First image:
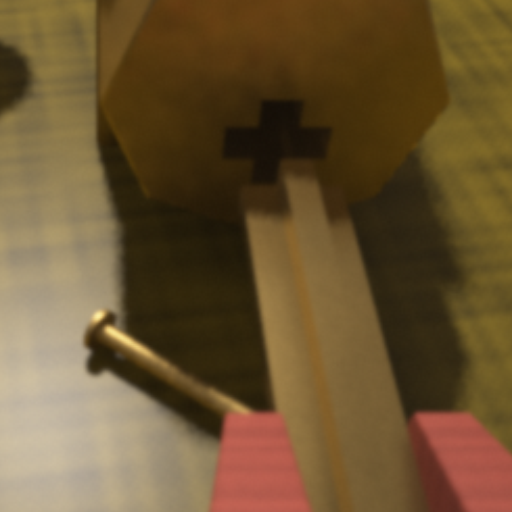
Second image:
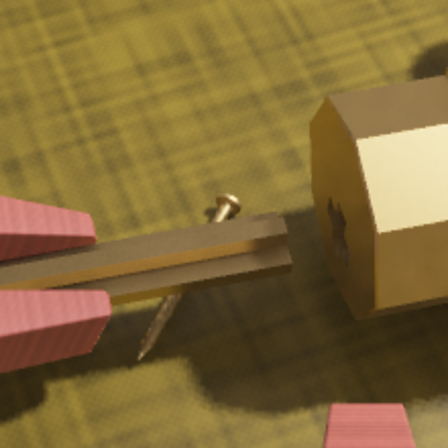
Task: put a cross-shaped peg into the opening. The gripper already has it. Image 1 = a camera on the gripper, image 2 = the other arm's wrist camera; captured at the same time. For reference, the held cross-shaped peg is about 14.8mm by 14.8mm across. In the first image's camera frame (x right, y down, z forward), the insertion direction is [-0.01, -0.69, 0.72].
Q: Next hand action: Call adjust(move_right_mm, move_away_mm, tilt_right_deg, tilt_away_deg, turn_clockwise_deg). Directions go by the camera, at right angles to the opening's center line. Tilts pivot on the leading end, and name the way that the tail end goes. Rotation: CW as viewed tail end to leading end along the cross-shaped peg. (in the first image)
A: adjust(-0.2, 0.1, 0, 0, 0)
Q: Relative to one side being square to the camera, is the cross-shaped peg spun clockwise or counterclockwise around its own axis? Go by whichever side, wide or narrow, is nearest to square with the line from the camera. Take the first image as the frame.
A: clockwise
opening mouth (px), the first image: (276, 143)
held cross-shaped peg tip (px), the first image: (289, 198)
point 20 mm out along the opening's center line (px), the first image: (294, 228)
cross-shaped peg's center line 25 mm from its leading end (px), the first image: (315, 322)
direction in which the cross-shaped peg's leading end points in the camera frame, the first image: [0.00, -0.69, 0.72]
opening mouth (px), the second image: (338, 231)
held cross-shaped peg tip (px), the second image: (283, 241)
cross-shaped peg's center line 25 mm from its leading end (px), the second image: (179, 260)
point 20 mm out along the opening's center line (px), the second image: (256, 246)
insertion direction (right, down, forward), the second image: [0.98, -0.18, 0.12]
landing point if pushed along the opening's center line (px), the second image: (338, 231)
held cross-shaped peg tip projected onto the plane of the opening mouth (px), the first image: (277, 142)
